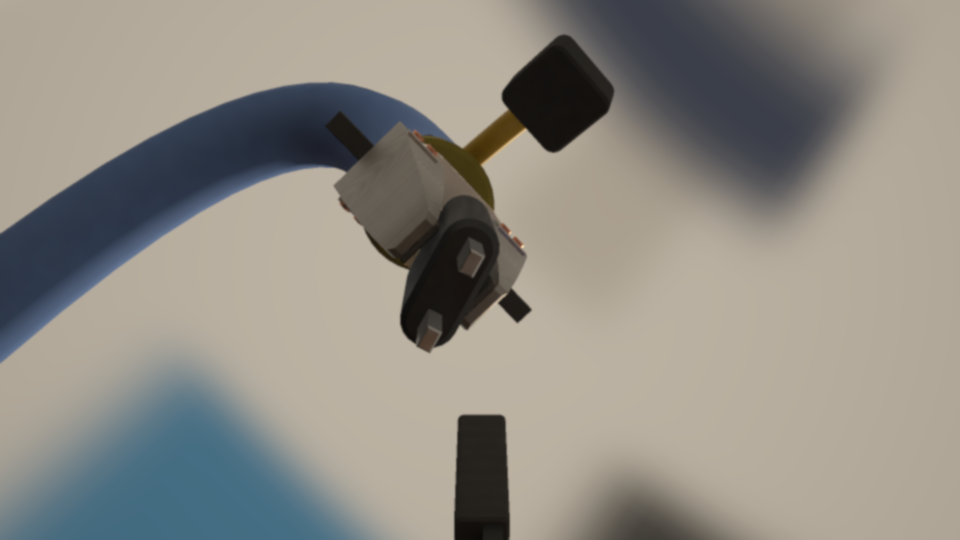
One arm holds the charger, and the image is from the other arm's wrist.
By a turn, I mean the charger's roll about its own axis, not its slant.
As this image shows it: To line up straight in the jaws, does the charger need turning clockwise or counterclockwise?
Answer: clockwise
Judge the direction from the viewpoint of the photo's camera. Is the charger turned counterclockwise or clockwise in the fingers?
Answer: counterclockwise
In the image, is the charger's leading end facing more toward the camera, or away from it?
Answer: toward
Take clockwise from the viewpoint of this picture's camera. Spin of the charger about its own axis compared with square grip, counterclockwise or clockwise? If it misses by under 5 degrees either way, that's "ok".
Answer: counterclockwise
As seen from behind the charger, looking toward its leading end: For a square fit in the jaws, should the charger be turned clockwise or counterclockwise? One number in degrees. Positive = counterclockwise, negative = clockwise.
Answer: 18
